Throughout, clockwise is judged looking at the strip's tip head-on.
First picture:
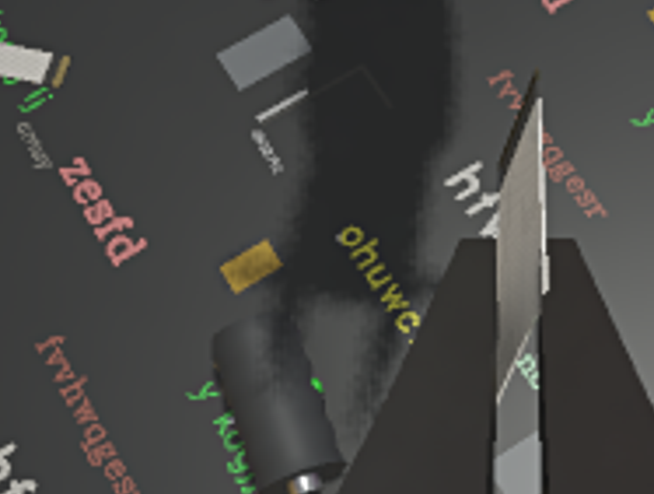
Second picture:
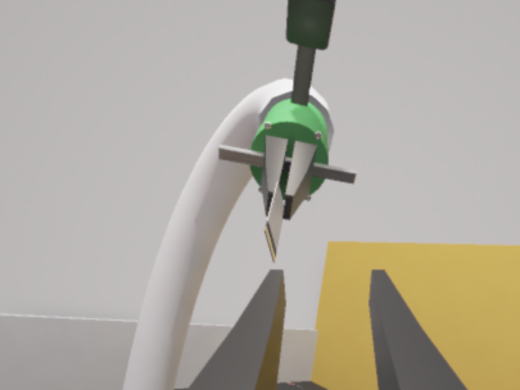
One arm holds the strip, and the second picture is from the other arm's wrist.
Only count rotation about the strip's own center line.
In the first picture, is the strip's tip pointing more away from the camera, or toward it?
Away
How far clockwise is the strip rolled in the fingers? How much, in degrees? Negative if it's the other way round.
-20
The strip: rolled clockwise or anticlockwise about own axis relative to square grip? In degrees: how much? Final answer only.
Anticlockwise, 20 degrees
